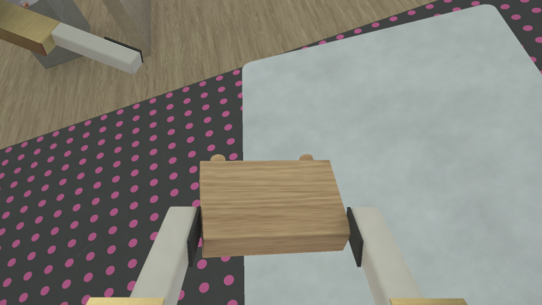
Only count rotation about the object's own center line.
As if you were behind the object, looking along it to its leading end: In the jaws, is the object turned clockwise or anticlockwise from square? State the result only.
Clockwise
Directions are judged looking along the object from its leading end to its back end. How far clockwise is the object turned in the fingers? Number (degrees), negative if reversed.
-8
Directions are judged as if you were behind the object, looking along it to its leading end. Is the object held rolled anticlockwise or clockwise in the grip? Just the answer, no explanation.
Clockwise
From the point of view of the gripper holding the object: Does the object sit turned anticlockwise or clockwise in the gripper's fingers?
Clockwise
